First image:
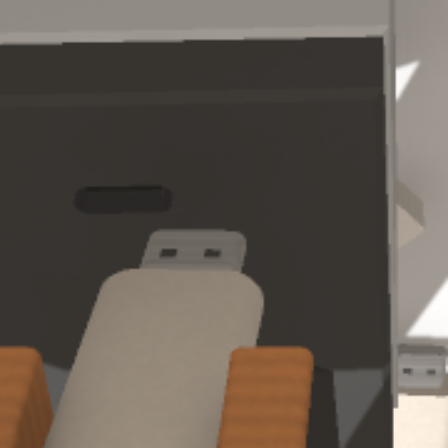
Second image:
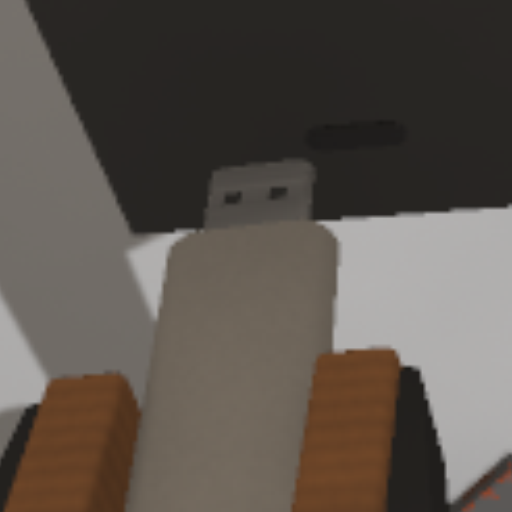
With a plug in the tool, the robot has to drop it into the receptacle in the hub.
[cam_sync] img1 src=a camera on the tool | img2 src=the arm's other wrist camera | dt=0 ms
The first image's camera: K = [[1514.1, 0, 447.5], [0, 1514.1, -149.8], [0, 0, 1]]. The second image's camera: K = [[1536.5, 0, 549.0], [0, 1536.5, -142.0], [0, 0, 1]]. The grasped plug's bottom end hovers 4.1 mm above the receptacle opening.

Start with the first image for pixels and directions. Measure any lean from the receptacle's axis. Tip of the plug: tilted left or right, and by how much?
Right by 4°

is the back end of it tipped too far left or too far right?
left

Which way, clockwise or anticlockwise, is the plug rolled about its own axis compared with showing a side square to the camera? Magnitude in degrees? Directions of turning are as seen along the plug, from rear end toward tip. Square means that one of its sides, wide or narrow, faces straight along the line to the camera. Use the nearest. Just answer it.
anticlockwise, 17 degrees

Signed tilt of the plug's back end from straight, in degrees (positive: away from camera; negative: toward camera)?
-4°

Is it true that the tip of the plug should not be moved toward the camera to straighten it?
No
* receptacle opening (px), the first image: (123, 199)
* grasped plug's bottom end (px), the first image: (198, 240)
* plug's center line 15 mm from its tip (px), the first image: (163, 364)
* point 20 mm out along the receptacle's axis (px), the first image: (81, 375)
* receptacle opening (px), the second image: (356, 136)
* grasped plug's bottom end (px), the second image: (263, 171)
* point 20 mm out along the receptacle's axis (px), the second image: (321, 342)
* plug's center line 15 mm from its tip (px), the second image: (243, 337)
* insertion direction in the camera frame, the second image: [0.02, -0.60, 0.80]
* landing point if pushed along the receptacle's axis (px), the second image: (271, 133)
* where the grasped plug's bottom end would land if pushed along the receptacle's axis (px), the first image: (203, 208)
